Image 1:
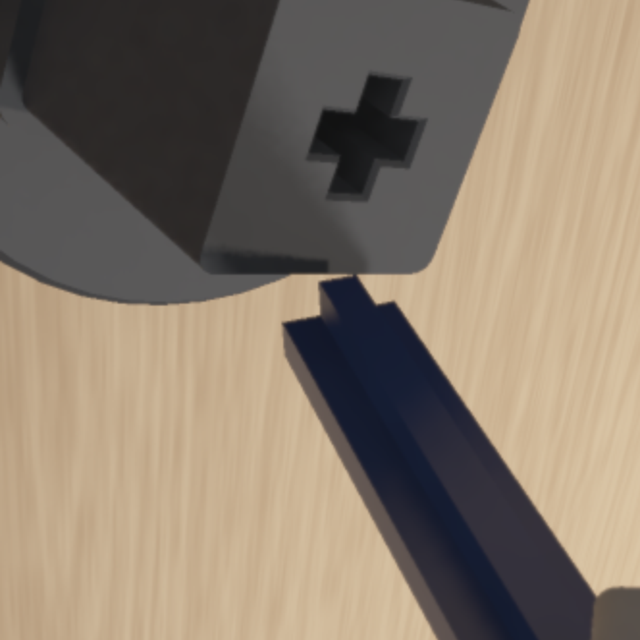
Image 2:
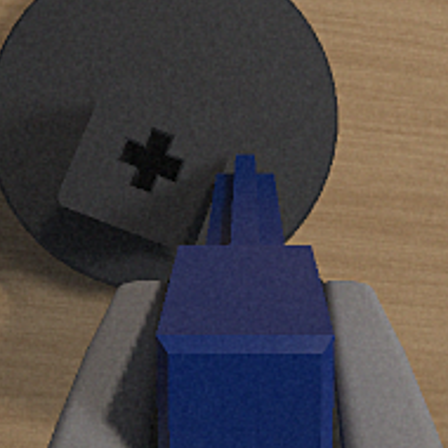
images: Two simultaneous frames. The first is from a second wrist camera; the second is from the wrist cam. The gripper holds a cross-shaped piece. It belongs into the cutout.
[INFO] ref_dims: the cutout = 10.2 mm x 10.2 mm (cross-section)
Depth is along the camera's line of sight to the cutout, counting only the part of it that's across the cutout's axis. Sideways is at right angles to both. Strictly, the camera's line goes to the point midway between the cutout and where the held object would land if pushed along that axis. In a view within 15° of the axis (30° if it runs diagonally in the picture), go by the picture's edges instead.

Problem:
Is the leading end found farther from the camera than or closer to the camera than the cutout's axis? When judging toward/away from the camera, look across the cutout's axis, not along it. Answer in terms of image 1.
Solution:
farther
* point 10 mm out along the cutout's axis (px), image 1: (447, 197)
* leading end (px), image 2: (245, 182)
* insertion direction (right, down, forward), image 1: [-0.69, -0.54, 0.48]
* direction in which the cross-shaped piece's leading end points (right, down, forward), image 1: [-0.45, -0.54, 0.71]
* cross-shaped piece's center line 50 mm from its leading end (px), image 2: (245, 303)
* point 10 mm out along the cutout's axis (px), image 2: (149, 155)
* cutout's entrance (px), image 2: (150, 160)
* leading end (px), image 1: (338, 325)
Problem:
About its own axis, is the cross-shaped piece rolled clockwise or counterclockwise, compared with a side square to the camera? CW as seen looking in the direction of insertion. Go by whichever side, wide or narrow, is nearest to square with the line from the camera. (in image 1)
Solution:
clockwise
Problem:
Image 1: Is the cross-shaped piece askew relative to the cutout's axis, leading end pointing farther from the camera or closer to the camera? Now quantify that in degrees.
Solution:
farther, 17°
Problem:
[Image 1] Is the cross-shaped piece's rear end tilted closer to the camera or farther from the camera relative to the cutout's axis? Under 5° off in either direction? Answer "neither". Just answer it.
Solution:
closer
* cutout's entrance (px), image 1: (368, 138)
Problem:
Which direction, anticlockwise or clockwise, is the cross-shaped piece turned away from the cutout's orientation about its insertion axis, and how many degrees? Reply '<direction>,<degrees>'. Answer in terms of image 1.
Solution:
anticlockwise,22
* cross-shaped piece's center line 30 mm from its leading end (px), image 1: (472, 544)
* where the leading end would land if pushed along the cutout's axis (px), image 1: (327, 315)
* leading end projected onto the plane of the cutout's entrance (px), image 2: (244, 183)
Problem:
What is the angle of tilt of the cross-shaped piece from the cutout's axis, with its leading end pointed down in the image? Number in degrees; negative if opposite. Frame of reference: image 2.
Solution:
-18
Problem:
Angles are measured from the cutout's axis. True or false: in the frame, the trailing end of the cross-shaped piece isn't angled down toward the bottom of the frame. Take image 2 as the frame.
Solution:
False
